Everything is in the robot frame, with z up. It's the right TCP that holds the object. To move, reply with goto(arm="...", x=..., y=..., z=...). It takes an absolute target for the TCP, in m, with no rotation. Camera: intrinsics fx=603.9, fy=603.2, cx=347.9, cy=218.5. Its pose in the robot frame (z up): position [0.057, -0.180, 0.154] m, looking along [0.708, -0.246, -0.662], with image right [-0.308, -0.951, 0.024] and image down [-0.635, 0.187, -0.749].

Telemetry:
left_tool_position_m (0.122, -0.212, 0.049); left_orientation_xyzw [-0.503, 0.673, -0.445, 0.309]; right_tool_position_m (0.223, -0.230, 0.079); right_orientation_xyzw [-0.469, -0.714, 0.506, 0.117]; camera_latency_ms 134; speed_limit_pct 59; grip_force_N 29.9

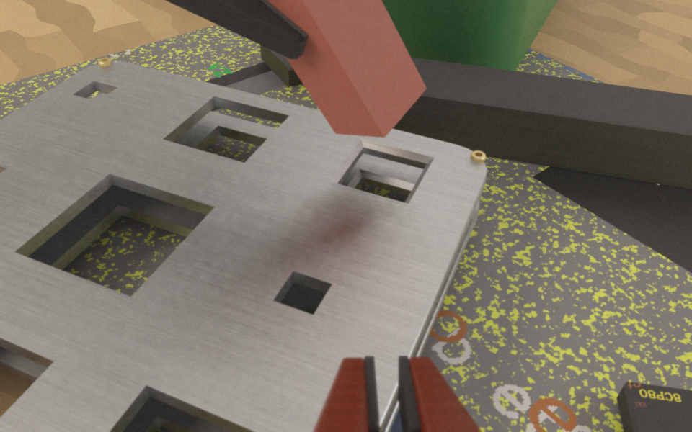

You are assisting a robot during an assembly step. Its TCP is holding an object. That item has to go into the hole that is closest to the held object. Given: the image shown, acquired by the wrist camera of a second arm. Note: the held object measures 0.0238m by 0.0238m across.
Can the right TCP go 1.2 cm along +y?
goto(arm="right", x=0.223, y=-0.218, z=0.079)
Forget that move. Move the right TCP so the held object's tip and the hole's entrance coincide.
goto(arm="right", x=0.222, y=-0.232, z=0.056)
